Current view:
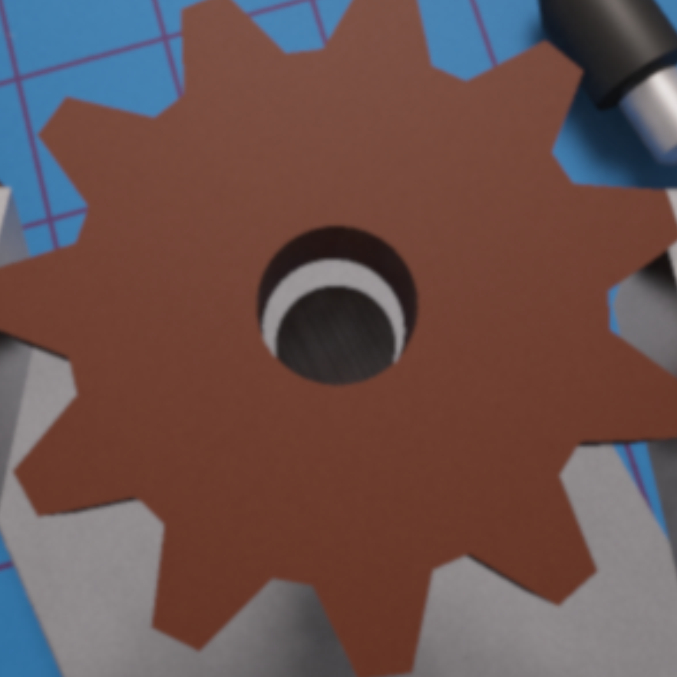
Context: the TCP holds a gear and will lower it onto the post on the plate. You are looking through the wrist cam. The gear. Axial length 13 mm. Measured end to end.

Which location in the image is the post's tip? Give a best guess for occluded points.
(335, 344)
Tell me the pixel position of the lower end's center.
(333, 329)
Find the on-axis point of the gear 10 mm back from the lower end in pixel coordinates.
(336, 311)
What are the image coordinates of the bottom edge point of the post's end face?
(335, 404)
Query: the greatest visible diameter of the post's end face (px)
121
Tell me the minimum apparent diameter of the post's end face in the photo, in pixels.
119
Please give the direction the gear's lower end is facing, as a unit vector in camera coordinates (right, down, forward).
[0.01, 0.20, 0.98]
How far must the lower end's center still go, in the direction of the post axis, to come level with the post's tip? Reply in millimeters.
Unclear when looking along the axis: probably 4 to 16 mm. A look from the side would help.
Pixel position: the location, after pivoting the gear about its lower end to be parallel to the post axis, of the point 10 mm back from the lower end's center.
(330, 306)
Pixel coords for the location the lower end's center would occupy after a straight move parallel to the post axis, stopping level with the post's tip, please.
(335, 347)
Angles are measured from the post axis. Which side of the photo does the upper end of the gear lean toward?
The right.
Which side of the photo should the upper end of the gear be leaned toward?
The left.
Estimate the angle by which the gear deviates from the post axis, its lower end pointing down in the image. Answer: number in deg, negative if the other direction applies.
-2
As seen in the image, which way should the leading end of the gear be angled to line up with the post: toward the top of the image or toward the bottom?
bottom
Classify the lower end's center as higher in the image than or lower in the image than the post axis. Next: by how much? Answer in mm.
0.3 mm lower
